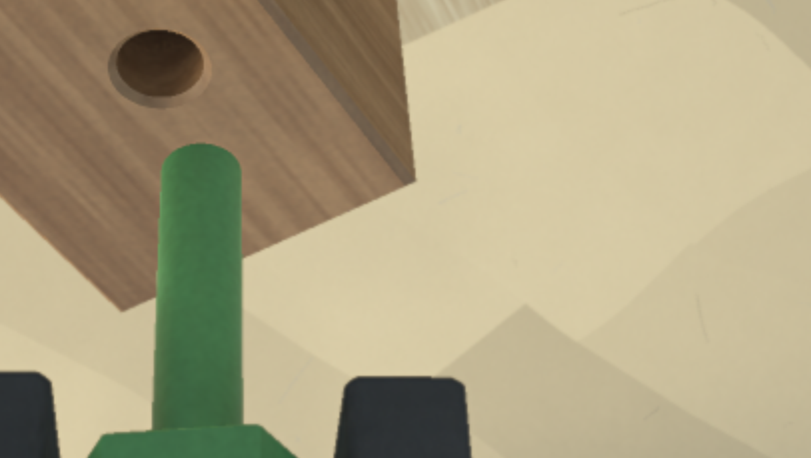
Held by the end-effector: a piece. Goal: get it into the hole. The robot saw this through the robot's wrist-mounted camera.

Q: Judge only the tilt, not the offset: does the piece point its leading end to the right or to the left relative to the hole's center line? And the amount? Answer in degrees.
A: 0.0°
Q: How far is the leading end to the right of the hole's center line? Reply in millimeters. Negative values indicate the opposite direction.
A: 3.4
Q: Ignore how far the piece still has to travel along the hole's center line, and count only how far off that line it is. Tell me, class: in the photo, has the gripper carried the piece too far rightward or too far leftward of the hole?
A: It has carried it too far rightward.
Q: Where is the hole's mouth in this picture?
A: (159, 69)
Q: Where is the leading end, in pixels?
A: (201, 165)
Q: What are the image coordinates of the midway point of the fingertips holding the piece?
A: (197, 426)
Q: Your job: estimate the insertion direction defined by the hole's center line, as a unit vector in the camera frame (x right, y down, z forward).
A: [-0.01, -0.74, 0.67]
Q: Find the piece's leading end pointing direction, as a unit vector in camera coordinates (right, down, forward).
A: [-0.01, -0.74, 0.67]
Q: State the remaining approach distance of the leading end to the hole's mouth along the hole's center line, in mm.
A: 10.5 mm
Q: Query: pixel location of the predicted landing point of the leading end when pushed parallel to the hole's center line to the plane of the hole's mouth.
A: (202, 72)
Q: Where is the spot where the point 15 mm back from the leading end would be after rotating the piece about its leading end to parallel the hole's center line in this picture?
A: (199, 317)
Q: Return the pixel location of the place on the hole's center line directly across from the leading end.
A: (156, 162)
